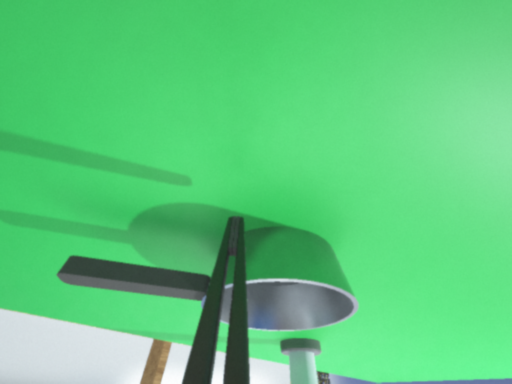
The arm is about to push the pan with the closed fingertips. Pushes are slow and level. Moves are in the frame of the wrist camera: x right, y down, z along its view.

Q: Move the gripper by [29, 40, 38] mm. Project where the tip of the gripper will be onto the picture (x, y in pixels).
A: [276, 263]

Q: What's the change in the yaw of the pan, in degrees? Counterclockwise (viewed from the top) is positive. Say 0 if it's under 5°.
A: -12

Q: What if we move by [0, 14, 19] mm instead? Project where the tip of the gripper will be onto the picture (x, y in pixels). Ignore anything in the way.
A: [239, 235]

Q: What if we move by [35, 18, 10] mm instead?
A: [290, 244]

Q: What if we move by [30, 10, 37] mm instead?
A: [278, 226]

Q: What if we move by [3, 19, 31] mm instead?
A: [243, 238]

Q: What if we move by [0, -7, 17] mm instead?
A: [239, 206]

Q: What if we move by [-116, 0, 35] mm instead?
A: [94, 214]
